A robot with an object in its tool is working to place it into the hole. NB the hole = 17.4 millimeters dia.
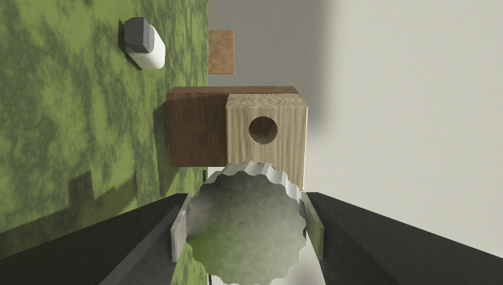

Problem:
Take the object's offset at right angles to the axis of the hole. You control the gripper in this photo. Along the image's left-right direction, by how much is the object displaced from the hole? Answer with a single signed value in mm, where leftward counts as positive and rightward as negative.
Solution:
+3.4 mm

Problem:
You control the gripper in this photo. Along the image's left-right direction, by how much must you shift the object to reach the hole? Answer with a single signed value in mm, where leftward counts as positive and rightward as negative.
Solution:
-3.4 mm

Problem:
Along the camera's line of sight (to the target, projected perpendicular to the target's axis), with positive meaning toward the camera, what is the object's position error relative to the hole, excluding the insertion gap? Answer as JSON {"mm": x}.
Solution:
{"mm": -11.2}

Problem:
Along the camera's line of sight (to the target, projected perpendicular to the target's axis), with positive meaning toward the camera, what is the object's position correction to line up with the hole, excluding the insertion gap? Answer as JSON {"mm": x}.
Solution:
{"mm": 11.2}

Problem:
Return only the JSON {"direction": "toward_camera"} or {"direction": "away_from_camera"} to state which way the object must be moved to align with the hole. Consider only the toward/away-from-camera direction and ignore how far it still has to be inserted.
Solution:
{"direction": "toward_camera"}

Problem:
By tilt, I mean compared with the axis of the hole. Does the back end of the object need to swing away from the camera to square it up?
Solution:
Yes

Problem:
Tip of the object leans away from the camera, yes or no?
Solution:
Yes

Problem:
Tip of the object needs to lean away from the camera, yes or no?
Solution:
No

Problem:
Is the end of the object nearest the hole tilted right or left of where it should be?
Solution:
right

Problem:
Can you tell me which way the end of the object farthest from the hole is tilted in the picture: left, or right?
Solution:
Left
